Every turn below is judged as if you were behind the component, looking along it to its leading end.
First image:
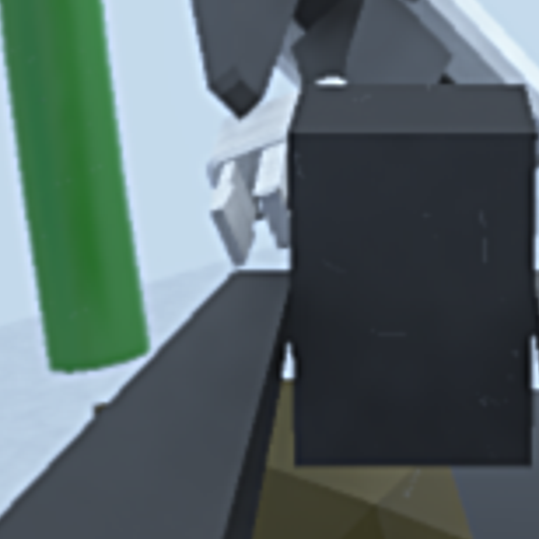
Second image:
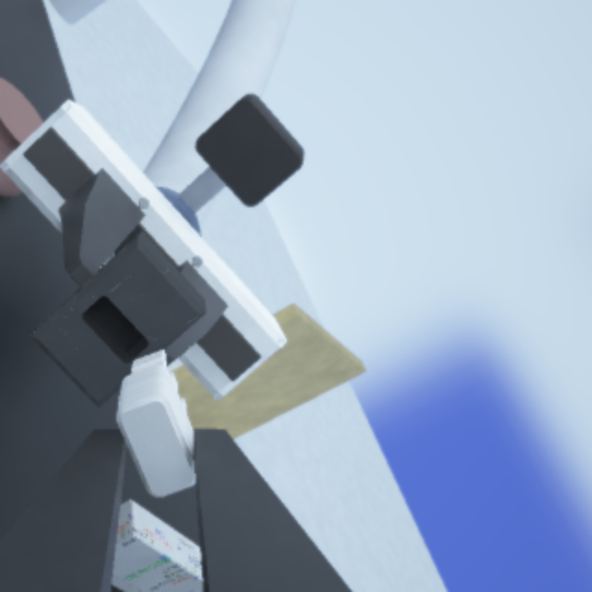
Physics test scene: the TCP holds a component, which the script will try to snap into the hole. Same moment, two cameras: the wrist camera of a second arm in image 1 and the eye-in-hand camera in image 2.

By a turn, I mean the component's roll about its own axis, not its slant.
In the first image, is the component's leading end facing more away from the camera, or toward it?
Toward
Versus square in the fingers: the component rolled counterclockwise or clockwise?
Counterclockwise
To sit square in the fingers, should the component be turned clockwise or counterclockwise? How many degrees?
21 deg clockwise
